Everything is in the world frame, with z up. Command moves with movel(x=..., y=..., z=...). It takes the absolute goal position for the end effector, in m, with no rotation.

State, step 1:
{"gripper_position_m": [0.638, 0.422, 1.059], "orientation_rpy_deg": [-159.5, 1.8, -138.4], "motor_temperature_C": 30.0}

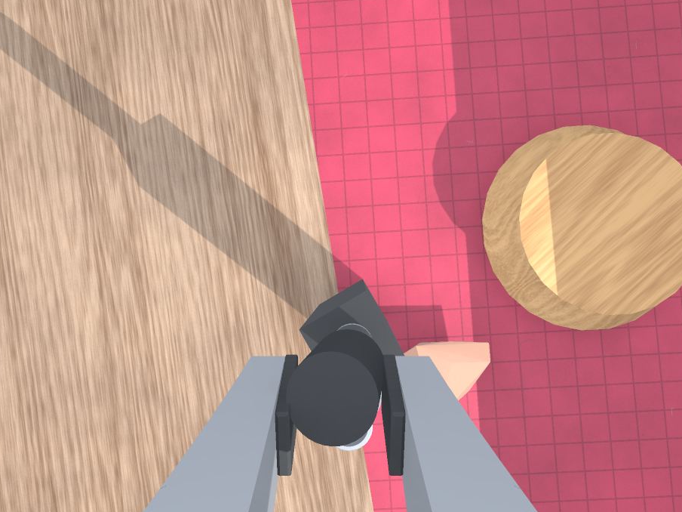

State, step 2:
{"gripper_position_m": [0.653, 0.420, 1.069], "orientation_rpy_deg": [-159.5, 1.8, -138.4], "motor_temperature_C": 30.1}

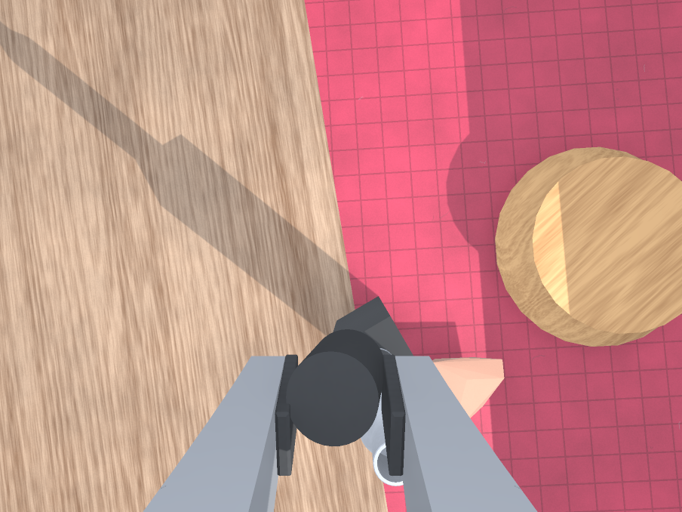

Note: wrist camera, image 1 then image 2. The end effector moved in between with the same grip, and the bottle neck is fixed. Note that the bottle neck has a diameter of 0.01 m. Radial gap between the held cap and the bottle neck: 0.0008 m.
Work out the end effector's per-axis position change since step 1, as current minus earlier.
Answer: [0.015, -0.002, 0.010]
